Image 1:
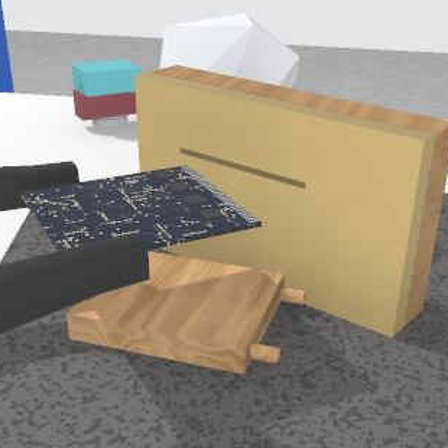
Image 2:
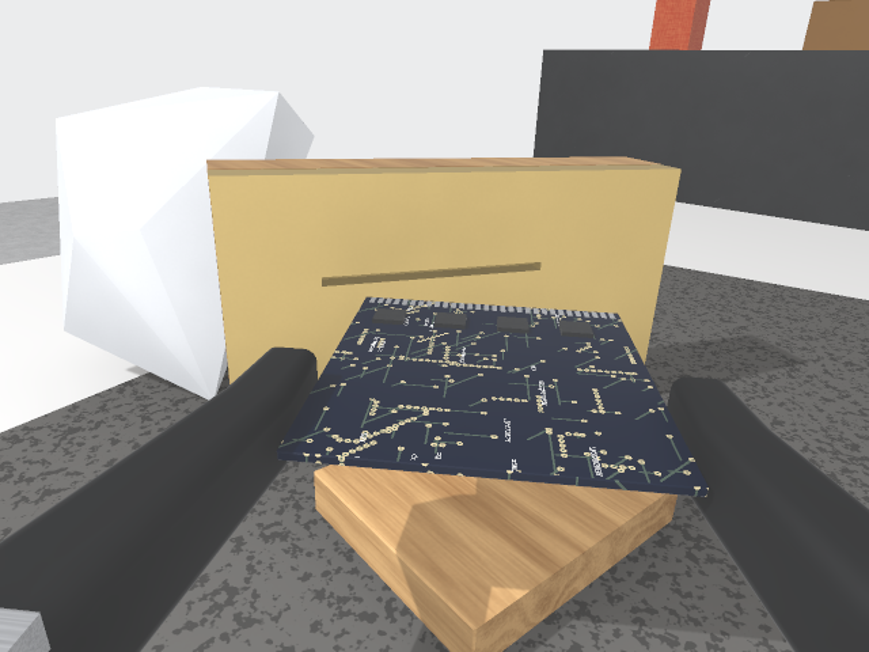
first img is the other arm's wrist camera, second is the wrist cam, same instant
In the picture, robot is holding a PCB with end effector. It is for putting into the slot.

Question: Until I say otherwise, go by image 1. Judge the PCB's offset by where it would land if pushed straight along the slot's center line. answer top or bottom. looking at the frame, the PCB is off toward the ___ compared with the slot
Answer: bottom
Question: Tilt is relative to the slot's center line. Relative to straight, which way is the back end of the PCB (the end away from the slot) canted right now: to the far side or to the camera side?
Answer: Far side
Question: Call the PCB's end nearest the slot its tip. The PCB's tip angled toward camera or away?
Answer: toward
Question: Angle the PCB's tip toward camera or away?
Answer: away
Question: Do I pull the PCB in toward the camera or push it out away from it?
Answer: Push it out away from the camera, 4 mm.
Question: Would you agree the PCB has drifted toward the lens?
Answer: Yes
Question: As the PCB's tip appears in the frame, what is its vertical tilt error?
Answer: Tip tilted down
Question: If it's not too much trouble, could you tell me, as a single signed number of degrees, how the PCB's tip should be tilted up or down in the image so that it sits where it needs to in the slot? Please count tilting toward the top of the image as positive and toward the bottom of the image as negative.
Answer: +13°
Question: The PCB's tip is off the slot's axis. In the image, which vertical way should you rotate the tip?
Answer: Up
